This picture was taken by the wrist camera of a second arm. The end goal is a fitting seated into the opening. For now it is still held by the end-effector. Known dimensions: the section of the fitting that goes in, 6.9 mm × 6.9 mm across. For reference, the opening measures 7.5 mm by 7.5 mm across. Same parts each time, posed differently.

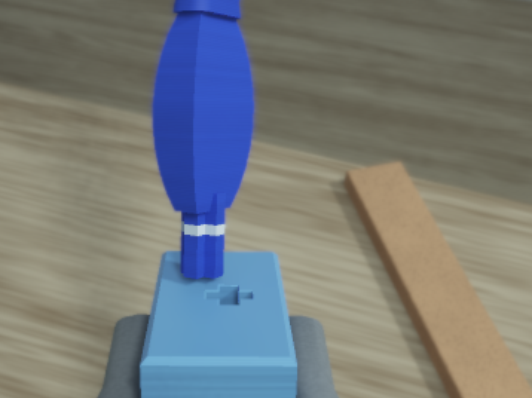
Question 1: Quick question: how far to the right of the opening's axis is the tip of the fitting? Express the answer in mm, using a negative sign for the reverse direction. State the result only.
-4.5
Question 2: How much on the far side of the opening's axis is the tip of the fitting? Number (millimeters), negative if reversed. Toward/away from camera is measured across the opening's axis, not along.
6.3
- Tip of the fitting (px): [201, 274]
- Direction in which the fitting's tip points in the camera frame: [-0.03, 0.98, 0.20]
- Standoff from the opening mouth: 0.8 mm

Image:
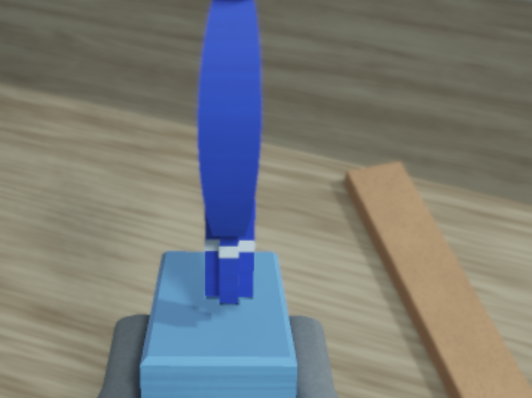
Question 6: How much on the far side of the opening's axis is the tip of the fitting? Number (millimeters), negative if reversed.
-11.0
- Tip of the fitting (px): [229, 292]
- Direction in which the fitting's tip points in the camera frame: [-0.01, 0.91, 0.42]
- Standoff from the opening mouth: 5.3 mm
